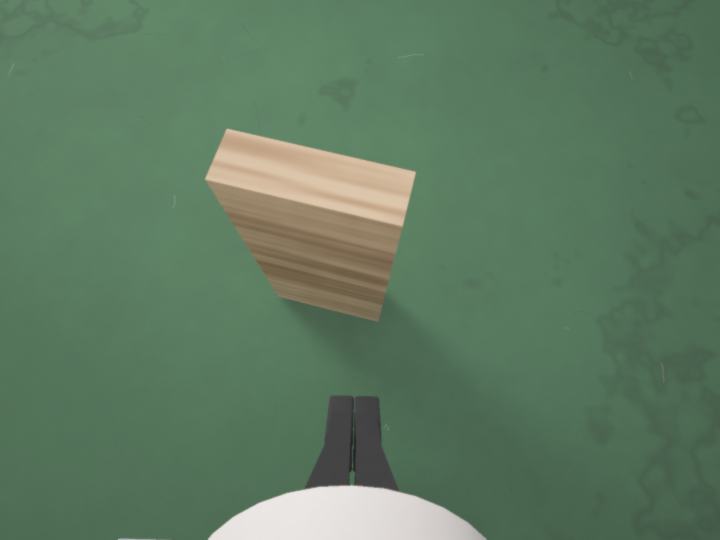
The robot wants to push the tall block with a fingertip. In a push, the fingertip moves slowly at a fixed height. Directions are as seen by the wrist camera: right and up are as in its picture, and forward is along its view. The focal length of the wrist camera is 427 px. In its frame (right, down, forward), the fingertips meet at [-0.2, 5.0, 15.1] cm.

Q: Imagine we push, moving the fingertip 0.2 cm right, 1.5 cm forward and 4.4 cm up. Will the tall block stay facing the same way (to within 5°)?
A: No

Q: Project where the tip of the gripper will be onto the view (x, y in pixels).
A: [360, 286]

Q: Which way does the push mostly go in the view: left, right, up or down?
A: up

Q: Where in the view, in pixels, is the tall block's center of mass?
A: [325, 254]

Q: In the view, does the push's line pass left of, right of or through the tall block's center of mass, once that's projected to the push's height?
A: Right of it

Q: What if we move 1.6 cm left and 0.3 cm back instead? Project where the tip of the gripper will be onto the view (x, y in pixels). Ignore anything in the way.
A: [307, 415]

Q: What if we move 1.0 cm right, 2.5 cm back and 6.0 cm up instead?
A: [387, 238]

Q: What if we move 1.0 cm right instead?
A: [381, 413]
